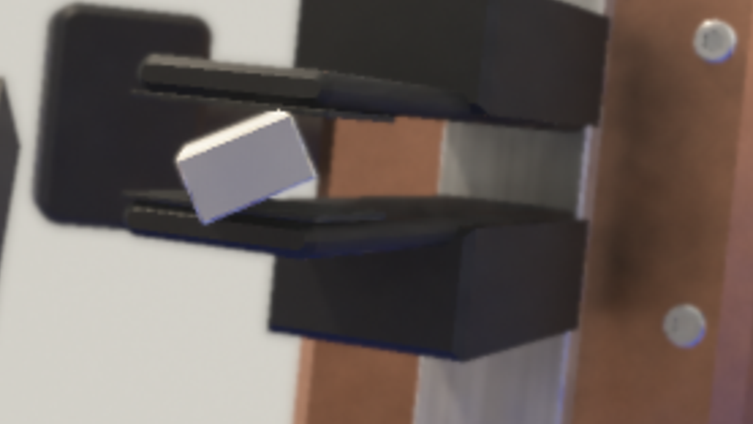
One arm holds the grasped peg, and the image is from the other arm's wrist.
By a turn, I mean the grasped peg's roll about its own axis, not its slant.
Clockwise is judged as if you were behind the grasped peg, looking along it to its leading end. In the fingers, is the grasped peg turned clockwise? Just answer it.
Yes

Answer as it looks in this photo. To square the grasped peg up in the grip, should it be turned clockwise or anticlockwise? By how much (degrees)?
28 deg clockwise
